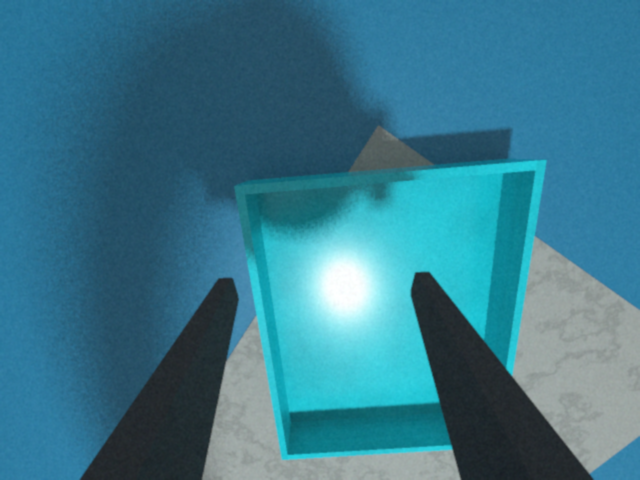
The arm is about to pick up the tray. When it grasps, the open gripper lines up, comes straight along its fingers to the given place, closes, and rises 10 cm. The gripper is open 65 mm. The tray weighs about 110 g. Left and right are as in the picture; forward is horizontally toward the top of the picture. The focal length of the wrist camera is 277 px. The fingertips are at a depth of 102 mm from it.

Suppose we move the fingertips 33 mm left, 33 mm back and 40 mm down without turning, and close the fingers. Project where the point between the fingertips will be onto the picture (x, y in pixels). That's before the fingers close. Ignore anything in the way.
(262, 307)

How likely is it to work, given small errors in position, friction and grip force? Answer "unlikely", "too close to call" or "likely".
likely
